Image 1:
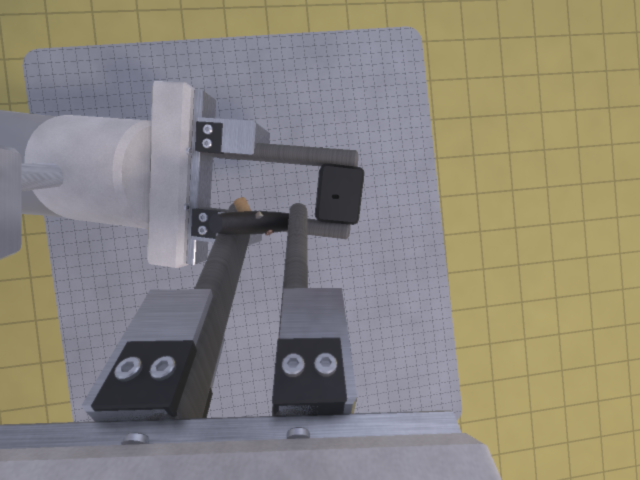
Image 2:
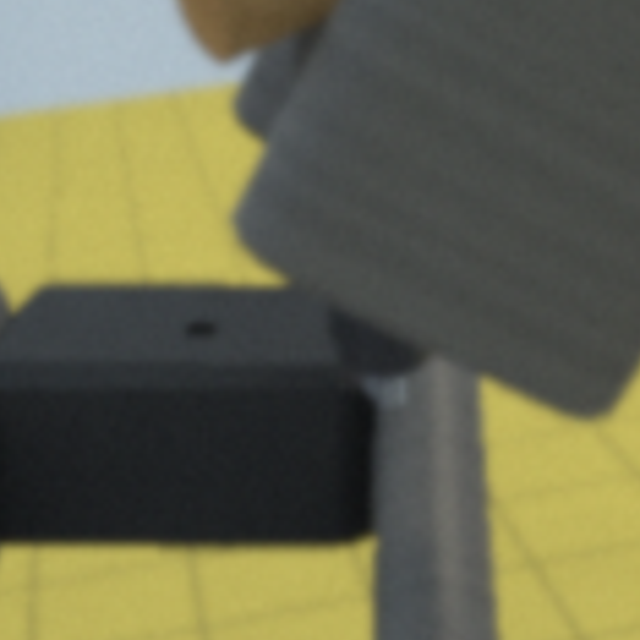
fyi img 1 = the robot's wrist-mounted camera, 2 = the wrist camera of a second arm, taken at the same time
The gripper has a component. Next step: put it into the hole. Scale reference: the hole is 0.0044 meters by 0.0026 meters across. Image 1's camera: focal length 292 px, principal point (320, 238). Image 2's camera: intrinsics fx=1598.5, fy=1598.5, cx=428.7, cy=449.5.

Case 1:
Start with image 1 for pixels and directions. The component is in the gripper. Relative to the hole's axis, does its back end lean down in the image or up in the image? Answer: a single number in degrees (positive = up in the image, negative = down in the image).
+3
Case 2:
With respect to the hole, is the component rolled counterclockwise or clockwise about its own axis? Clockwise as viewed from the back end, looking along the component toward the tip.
Counterclockwise
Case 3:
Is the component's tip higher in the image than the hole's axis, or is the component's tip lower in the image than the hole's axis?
Lower
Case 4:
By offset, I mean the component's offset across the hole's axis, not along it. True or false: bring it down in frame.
False
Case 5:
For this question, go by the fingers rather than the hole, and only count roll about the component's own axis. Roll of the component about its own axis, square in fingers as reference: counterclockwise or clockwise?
Counterclockwise
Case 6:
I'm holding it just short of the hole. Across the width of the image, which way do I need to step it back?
To the right.
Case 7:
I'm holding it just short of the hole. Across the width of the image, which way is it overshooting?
To the left.
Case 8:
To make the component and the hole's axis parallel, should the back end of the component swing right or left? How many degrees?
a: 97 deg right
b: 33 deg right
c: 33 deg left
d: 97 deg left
b
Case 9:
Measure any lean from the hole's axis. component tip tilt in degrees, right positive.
33
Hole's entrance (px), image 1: (335, 196)
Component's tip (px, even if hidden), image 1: (301, 221)
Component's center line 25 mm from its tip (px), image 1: (274, 222)
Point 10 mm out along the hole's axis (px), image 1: (337, 196)
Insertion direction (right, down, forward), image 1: [-0.06, -0.13, 0.99]
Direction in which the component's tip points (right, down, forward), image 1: [0.50, -0.06, 0.86]
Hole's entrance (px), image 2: (200, 329)
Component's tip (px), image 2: (383, 390)
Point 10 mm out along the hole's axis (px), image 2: (195, 215)
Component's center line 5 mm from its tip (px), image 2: (383, 350)
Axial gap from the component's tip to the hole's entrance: 1 mm
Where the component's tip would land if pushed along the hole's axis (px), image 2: (383, 404)
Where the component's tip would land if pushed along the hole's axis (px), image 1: (301, 221)
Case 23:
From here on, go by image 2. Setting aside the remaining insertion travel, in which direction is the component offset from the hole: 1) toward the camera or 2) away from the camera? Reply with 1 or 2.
1
